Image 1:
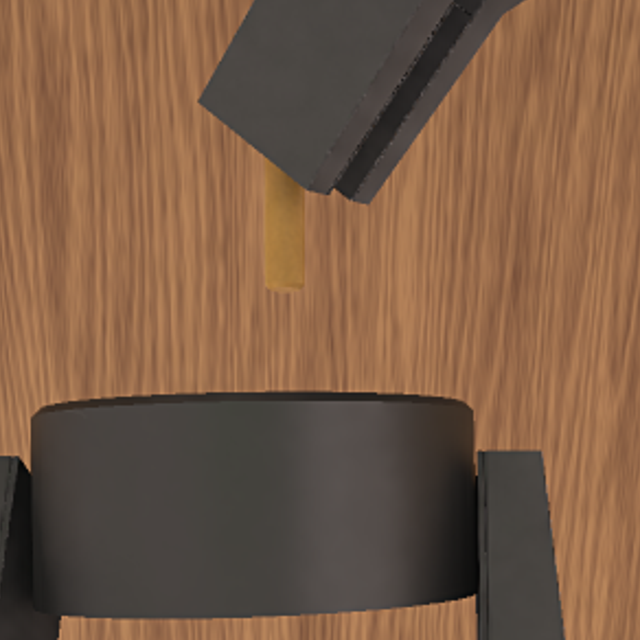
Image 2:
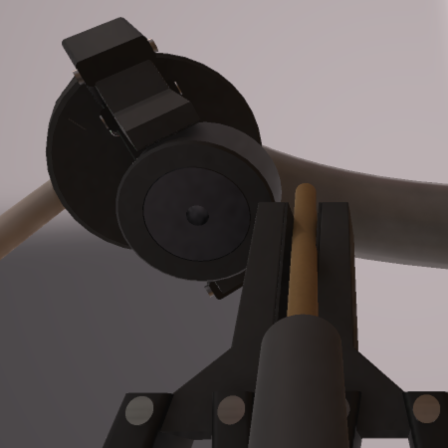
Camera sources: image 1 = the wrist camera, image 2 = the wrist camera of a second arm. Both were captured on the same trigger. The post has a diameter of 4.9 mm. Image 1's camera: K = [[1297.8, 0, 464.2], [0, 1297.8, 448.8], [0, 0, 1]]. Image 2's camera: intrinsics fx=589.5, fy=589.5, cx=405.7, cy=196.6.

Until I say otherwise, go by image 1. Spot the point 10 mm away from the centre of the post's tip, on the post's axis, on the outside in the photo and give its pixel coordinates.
[285, 371]
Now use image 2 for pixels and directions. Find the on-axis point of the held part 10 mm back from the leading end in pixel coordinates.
[204, 201]
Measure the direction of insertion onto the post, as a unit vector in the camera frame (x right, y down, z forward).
[0.15, 0.39, -0.91]
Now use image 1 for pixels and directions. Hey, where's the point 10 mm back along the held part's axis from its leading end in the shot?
[259, 511]
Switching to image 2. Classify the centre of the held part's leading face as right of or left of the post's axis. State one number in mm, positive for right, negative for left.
-24.4
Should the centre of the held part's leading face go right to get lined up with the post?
yes
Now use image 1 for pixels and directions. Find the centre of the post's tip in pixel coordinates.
[284, 289]
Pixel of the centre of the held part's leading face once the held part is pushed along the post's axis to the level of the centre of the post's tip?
[257, 231]
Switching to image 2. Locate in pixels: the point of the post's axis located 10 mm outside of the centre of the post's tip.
[306, 176]
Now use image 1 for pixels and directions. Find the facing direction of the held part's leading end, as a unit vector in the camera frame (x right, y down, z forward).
[-0.03, -1.00, 0.03]
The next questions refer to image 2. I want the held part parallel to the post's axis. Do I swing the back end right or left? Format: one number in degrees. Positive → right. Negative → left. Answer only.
-1.4
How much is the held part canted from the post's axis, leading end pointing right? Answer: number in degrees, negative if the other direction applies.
-1.4
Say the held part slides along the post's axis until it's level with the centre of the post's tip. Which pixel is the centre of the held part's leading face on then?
[184, 245]
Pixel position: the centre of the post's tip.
[305, 191]
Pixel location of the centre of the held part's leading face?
[197, 215]
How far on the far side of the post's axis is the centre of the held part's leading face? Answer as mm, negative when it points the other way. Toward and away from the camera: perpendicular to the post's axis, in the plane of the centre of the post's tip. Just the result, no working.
+20.9
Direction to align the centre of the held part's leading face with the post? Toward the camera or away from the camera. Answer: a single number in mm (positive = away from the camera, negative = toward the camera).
-20.9
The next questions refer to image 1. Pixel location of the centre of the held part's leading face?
[257, 408]
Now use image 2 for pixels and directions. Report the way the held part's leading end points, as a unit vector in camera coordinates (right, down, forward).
[0.12, 0.38, -0.92]
